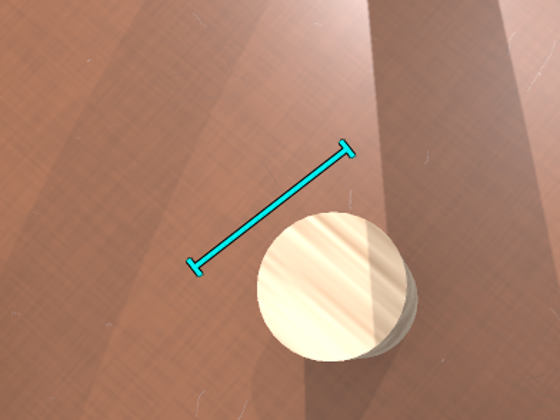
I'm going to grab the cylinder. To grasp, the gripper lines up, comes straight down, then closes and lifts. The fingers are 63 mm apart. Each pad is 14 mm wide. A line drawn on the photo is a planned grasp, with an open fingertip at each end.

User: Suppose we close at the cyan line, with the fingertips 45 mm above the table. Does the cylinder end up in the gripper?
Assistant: No.
